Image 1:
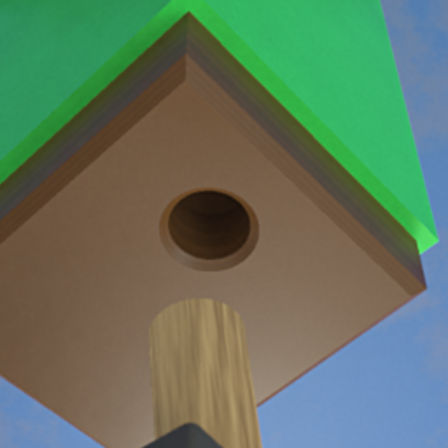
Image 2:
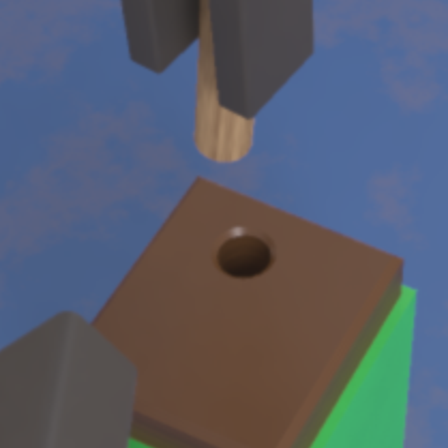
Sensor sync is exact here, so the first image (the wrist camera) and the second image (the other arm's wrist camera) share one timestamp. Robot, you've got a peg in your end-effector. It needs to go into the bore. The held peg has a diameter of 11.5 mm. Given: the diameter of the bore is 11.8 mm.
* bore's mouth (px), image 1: [209, 230]
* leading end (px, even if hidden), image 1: [196, 331]
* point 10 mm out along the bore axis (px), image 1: [208, 271]
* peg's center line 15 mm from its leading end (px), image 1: [206, 423]
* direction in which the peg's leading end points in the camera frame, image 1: [-0.14, -0.72, 0.68]
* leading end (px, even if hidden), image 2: [223, 141]
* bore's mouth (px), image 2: [243, 252]
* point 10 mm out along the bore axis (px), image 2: [241, 223]
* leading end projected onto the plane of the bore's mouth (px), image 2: [231, 235]
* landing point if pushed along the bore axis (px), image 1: [201, 197]

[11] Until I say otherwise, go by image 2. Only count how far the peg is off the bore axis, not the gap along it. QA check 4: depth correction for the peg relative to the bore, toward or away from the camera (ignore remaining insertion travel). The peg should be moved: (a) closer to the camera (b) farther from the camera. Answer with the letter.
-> a

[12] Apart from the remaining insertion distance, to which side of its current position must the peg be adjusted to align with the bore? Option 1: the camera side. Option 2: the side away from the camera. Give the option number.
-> 1

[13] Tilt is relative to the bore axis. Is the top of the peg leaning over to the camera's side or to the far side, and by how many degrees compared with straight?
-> To the camera's side, 3.1 degrees.
